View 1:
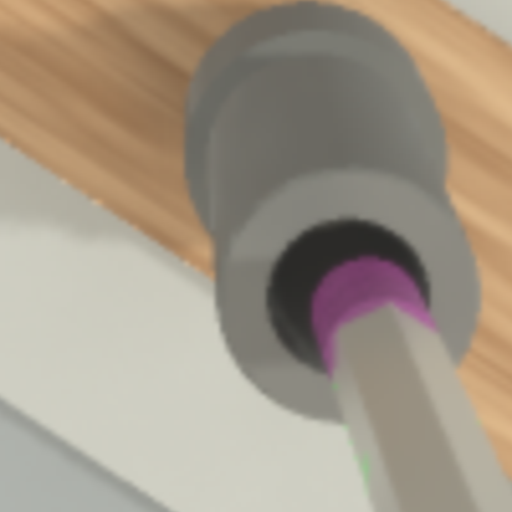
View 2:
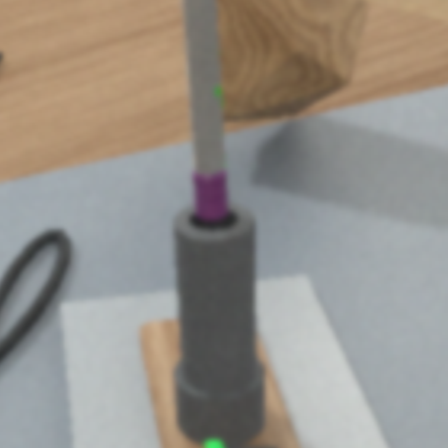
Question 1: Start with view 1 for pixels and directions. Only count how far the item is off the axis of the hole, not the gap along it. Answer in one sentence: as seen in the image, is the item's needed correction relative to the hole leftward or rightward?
Its needed correction is leftward.
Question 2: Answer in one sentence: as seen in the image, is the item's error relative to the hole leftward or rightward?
Its error is rightward.
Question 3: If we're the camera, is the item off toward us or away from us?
away from us
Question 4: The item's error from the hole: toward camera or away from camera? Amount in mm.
Away from camera, 0.9 mm.
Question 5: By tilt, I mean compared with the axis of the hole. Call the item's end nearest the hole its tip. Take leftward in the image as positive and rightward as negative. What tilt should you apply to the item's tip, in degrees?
-2°
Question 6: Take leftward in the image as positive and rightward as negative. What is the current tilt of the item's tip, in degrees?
2°
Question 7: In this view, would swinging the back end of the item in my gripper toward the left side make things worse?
No
